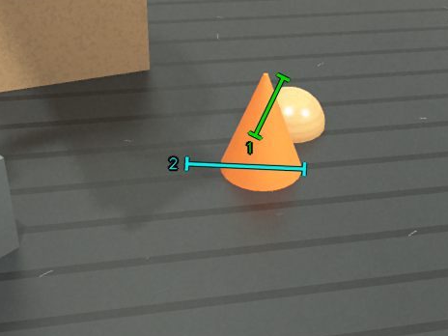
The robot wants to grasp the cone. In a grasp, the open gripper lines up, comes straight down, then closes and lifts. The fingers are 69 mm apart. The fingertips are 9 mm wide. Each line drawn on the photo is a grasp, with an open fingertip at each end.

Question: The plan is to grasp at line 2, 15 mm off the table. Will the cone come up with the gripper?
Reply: No.
